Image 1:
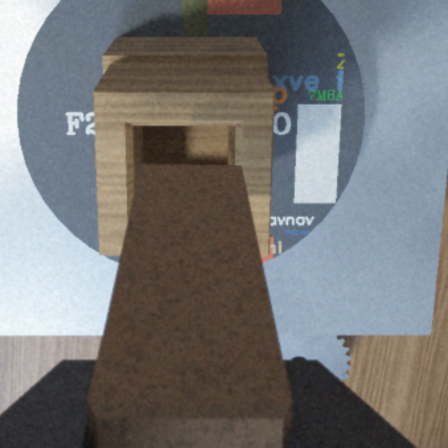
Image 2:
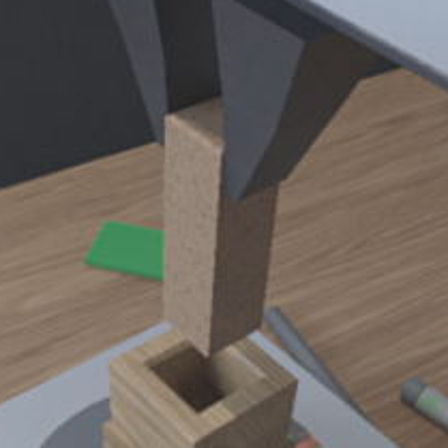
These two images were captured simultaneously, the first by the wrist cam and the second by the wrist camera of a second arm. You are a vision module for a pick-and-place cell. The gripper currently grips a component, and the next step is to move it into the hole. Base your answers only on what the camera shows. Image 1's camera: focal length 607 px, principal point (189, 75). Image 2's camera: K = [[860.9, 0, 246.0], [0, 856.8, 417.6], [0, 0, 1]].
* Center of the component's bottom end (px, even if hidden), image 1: (191, 209)
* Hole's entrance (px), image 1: (184, 176)
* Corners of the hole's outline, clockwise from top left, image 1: (132, 127), (236, 127), (234, 223), (134, 223)
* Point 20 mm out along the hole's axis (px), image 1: (183, 217)
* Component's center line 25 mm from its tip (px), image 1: (190, 281)
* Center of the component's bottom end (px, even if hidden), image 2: (212, 326)
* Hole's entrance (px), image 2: (203, 369)
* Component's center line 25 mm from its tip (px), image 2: (217, 252)
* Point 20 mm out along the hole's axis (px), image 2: (207, 318)
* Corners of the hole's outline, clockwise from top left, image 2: (148, 364), (208, 331), (259, 375), (198, 410)
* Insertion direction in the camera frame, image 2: [-0.08, 0.65, 0.75]
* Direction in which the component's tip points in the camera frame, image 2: [-0.08, 0.66, 0.75]
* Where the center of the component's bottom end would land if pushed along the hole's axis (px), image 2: (208, 371)
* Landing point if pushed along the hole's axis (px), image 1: (190, 173)
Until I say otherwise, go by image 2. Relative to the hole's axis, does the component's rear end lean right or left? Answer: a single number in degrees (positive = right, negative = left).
-0.2
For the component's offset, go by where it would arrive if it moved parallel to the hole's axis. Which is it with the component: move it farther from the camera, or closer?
Move it farther from the camera, 0.7 mm.
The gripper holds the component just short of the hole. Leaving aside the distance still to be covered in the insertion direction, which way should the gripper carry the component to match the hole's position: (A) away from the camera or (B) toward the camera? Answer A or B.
A
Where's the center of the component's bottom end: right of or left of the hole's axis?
Right
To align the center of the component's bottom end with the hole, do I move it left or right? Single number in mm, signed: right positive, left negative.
-1.5
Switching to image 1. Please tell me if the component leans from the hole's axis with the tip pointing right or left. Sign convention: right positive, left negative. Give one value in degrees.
0.2
